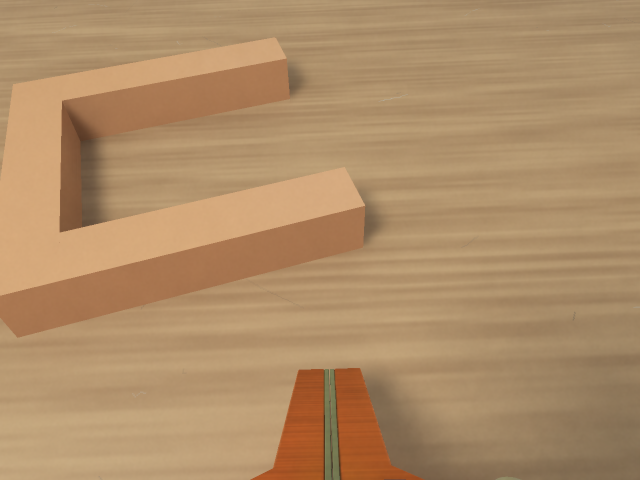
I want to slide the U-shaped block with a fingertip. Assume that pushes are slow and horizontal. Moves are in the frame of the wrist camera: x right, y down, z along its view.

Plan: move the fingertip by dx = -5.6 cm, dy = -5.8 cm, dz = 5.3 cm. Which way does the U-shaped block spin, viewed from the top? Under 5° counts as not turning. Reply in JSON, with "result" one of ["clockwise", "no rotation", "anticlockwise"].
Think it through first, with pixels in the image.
The push goes from (330, 411) to (142, 166).
In the image, it goes mostly up.
The center of mass is at (140, 164). Projected to the push's height, it's at (138, 160).
The push's line passes through the center of mass.
Pushing up, through the center of mass, slides it with almost no turn.
Answer: {"result": "no rotation"}

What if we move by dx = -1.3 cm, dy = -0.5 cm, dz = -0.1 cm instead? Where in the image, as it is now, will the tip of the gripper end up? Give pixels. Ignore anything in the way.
(266, 386)

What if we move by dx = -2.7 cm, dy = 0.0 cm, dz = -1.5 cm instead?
(179, 438)
